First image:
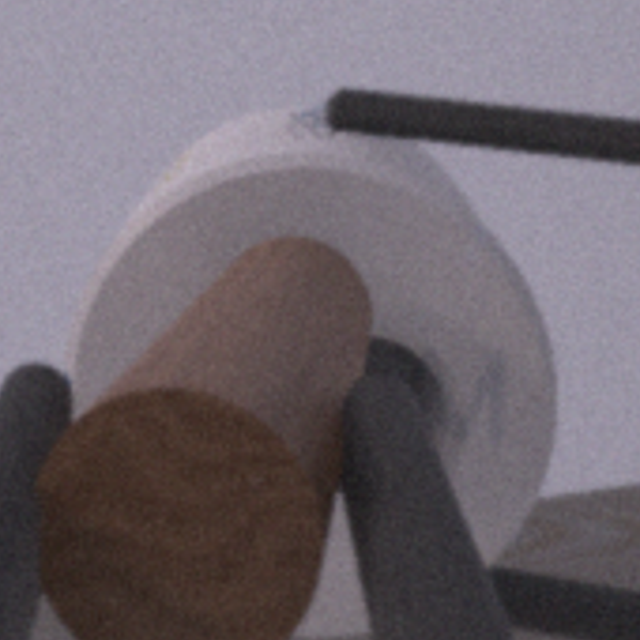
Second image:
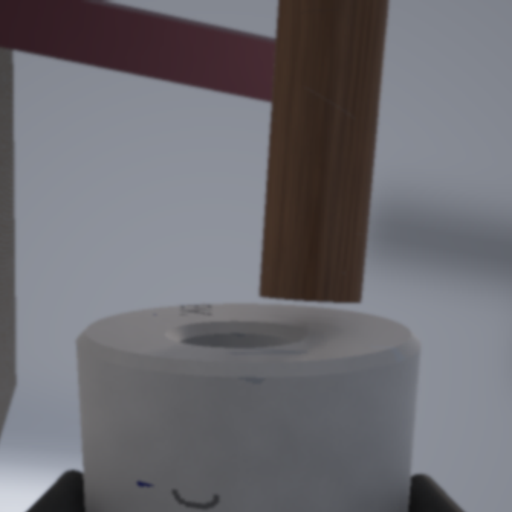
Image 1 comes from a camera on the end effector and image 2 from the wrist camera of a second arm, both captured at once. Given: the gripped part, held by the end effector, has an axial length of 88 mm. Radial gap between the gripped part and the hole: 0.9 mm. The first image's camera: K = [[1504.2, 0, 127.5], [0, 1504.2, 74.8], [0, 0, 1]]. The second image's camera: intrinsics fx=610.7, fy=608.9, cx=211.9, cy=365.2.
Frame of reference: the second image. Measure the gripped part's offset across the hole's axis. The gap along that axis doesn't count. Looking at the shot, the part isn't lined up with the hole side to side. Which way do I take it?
Left

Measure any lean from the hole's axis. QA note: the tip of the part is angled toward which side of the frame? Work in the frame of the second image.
Left

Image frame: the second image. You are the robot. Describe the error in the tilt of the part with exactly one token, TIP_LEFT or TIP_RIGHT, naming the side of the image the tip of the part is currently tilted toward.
TIP_LEFT

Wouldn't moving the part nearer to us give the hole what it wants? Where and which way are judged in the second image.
Yes

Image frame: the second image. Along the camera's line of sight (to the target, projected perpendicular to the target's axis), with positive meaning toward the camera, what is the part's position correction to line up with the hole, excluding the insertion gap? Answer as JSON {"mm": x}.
{"mm": 10.8}

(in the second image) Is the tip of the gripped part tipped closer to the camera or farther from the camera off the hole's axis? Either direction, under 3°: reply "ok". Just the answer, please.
Closer

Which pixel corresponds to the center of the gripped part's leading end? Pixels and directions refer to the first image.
(293, 314)

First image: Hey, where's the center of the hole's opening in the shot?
(365, 421)

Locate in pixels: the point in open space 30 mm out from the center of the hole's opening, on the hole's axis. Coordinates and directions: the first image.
(376, 506)

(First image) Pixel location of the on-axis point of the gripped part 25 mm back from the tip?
(272, 352)

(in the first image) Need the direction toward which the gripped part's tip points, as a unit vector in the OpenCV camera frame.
[0.19, 0.00, 0.98]

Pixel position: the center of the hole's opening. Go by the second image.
(236, 333)

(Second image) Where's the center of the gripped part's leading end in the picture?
(309, 299)

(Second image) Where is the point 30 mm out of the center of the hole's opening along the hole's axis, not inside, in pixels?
(238, 149)

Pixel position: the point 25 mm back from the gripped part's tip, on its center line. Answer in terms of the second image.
(320, 159)

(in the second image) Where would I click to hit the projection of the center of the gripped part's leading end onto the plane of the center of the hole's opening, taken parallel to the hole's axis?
(308, 323)

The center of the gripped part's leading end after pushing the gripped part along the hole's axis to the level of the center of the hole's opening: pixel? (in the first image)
(293, 305)
